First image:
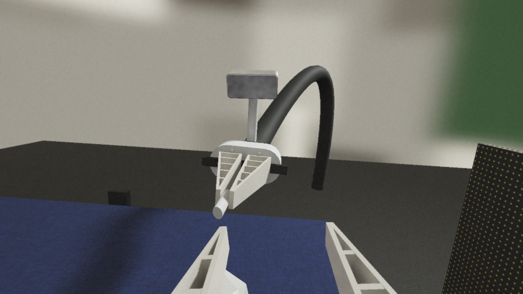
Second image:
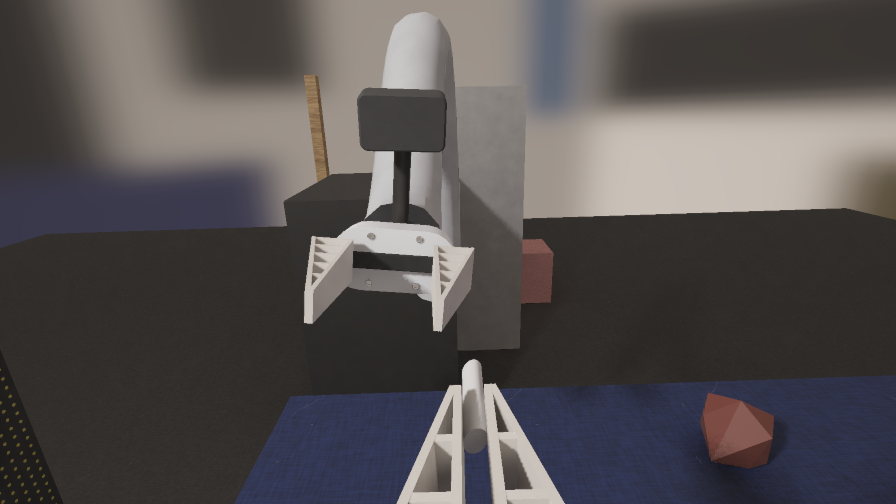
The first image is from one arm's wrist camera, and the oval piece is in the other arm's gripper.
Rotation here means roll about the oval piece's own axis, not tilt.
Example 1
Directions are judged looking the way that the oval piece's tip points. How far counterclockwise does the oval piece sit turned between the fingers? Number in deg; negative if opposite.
-23

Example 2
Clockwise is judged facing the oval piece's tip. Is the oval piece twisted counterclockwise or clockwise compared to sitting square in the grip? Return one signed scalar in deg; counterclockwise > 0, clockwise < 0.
+23

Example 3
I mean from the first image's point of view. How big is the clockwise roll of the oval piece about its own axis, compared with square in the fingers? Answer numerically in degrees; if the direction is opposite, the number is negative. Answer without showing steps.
-23

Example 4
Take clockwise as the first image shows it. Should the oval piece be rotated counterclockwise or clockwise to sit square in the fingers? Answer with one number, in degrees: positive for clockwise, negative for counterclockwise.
+23
